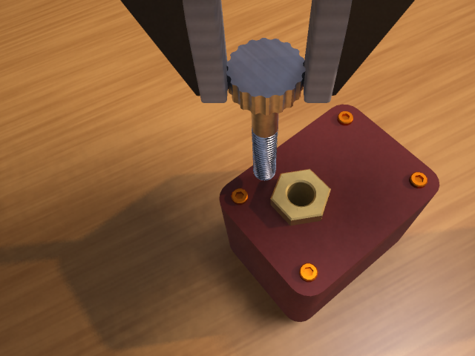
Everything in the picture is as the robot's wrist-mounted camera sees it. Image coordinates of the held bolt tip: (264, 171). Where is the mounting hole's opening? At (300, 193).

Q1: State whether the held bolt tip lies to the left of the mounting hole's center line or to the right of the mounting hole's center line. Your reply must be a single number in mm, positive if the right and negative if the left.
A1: -9.7

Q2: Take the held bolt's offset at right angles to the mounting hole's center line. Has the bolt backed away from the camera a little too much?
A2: Yes

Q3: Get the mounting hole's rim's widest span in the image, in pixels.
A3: 27

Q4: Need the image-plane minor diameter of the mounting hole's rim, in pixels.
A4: 24

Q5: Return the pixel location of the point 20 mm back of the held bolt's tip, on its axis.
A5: (264, 126)

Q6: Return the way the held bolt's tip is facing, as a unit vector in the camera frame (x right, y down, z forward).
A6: [0.05, 0.46, 0.88]

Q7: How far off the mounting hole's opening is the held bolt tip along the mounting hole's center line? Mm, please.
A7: 1.5 mm

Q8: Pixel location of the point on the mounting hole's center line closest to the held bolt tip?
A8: (301, 190)

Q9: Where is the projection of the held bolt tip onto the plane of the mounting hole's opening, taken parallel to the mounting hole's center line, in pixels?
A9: (264, 174)

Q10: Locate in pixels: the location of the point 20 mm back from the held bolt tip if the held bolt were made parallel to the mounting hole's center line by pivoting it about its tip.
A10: (263, 126)
